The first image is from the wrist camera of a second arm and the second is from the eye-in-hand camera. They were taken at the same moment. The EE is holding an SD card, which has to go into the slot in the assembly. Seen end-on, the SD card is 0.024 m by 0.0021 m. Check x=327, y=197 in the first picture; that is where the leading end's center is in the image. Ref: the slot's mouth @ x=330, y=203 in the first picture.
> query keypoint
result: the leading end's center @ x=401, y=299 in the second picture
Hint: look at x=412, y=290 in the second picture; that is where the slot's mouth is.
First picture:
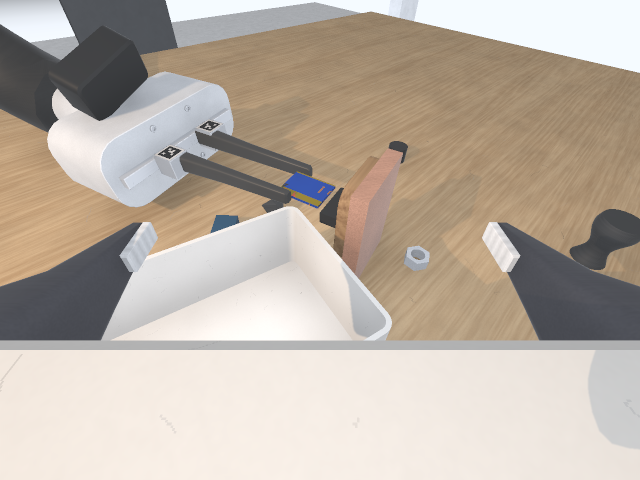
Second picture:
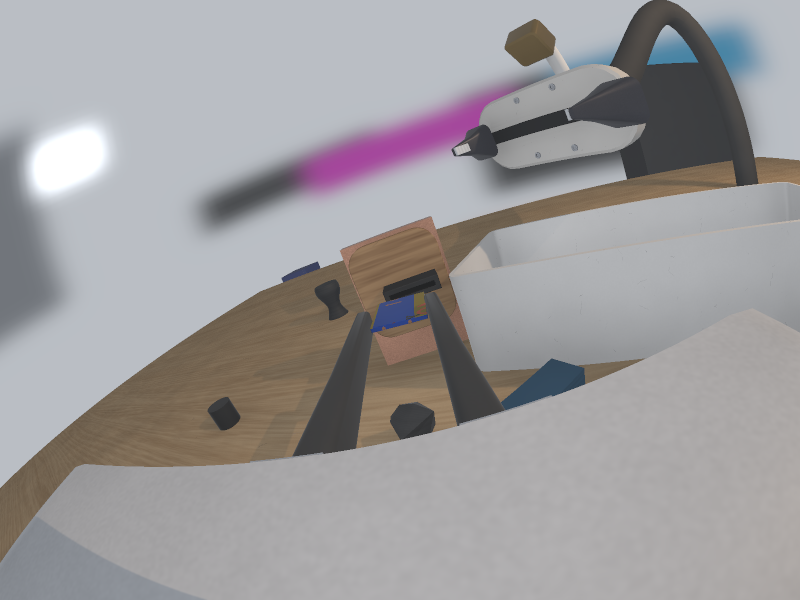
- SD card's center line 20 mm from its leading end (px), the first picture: x=301, y=187
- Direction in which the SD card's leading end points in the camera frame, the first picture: [0.86, 0.39, -0.33]
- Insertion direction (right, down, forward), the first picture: [0.88, 0.37, -0.30]
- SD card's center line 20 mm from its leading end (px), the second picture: x=399, y=313
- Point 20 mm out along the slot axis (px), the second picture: x=413, y=302
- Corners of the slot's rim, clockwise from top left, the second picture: x=388, y=296, x=434, y=280, x=435, y=285, x=390, y=300
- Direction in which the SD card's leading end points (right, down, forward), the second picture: [0.04, -0.33, 0.94]
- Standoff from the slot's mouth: 6 mm
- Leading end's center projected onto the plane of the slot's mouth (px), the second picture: x=401, y=296
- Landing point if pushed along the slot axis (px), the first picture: x=334, y=199
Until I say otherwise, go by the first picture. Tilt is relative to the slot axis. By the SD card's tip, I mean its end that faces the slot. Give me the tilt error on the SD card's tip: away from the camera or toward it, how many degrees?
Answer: Toward the camera, 1.6°
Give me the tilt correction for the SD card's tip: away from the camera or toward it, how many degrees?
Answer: Away from the camera, 1.6°
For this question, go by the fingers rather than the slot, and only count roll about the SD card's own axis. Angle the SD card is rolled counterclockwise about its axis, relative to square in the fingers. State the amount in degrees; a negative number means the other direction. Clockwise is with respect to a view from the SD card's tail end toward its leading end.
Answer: 0.0
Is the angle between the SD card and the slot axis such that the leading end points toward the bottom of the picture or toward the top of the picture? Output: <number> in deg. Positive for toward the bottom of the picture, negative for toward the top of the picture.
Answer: +1.4
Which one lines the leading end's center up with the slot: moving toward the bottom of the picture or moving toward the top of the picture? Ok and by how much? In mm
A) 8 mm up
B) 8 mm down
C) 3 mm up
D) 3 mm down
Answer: D
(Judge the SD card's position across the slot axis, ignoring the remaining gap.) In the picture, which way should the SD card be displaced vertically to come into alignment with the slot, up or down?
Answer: Down
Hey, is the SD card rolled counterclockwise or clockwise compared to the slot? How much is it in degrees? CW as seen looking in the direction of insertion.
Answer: 3.7° clockwise
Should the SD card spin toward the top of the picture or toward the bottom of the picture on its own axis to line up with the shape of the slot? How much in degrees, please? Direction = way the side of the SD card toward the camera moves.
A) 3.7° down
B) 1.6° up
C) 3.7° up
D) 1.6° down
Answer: C
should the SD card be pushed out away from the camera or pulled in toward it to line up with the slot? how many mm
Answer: pulled in toward the camera, 5 mm
